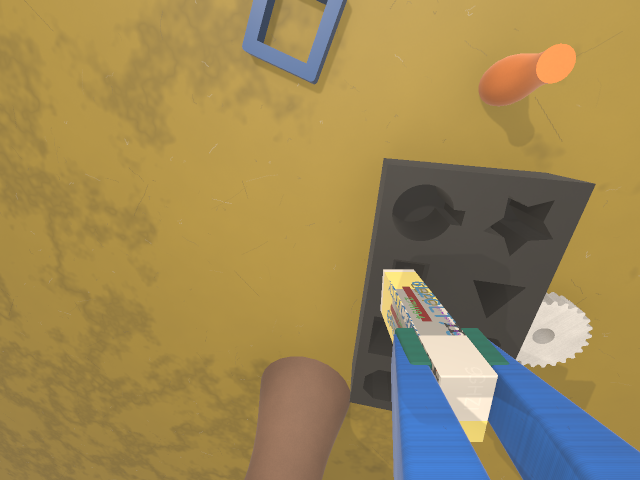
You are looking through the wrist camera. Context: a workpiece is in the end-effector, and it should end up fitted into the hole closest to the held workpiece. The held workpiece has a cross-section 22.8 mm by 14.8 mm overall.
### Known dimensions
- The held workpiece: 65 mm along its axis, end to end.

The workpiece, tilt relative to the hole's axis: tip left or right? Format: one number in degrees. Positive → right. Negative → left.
-10
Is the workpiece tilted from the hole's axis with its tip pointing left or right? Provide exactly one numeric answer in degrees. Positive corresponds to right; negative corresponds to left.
-10
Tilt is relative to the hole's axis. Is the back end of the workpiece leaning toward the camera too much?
Yes
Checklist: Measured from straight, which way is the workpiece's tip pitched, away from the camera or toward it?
The tip is pitched 2° away from the camera.
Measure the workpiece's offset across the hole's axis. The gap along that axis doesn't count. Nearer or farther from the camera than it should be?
nearer
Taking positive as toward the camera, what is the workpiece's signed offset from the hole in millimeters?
+8.3 mm
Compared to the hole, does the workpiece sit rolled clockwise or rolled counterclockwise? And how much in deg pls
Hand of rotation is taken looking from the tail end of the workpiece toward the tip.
Counterclockwise, 5 degrees
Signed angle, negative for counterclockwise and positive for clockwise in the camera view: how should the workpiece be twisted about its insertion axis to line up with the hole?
5°
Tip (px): (396,289)
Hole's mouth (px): (407,282)
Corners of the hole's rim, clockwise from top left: (396,262), (425,266), (416,302), (389,297)
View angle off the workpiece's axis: 32 degrees
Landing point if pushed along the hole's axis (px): (393,272)
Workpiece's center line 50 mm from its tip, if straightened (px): (411,375)
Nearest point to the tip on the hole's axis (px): (412,301)
